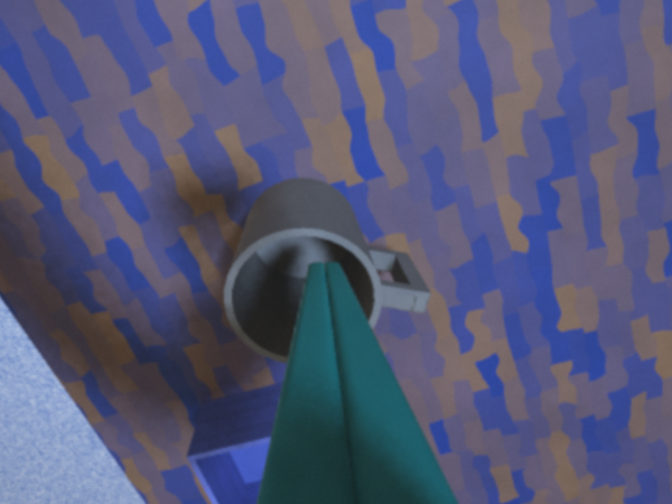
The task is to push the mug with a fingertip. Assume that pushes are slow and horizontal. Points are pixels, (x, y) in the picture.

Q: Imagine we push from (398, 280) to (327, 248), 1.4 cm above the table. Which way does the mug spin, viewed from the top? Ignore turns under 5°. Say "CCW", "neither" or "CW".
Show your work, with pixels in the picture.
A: In the picture, it goes mostly left.
The center of mass is at (312, 256). Projected to the push's height, it's at (311, 241).
The push's line passes through the center of mass.
Pushing left, through the center of mass, slides it with almost no turn.
Answer: neither
